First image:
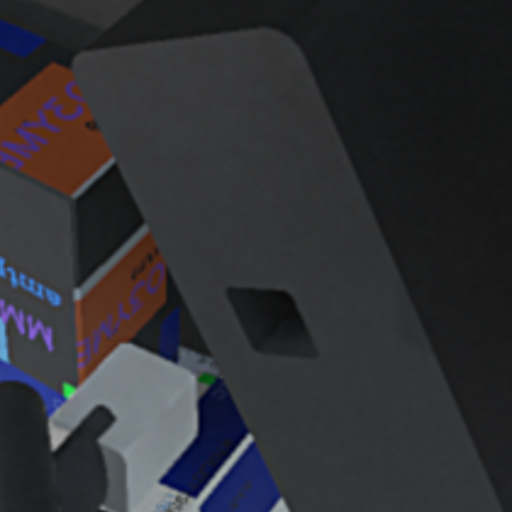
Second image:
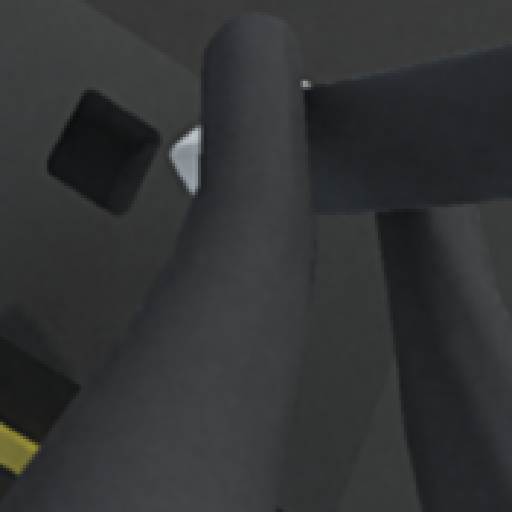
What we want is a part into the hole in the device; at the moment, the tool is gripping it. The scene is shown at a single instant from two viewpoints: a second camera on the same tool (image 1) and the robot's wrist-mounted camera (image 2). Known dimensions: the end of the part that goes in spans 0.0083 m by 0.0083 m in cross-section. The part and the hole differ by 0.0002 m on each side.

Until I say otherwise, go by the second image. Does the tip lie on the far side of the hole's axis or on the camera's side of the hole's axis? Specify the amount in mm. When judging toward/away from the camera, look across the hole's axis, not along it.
3 mm to the far side
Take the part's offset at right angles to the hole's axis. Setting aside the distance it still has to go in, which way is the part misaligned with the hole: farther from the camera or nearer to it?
Farther
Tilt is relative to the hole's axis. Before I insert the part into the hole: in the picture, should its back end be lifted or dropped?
Lifted
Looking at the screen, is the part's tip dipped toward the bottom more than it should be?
No
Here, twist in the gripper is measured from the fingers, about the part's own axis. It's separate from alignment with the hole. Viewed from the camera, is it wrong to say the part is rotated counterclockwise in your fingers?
Yes
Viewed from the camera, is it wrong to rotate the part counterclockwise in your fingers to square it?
No
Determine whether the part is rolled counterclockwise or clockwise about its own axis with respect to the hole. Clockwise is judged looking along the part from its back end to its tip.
clockwise
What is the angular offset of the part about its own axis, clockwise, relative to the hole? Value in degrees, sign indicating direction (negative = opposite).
24.7
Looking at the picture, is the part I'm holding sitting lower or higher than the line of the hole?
lower
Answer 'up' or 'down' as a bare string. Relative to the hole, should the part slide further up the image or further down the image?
up
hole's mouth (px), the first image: (271, 322)
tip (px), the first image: (160, 388)
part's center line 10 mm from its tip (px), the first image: (99, 455)
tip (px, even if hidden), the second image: (230, 166)
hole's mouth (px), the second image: (104, 152)
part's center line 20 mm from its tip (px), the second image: (350, 147)
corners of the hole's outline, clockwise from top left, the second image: (87, 84), (165, 135), (123, 221), (41, 169)
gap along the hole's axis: 17 mm
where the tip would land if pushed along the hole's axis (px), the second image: (151, 196)
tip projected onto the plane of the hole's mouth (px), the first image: (258, 277)
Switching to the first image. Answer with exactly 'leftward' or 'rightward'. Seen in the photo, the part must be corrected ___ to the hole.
rightward
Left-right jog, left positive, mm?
-4 mm
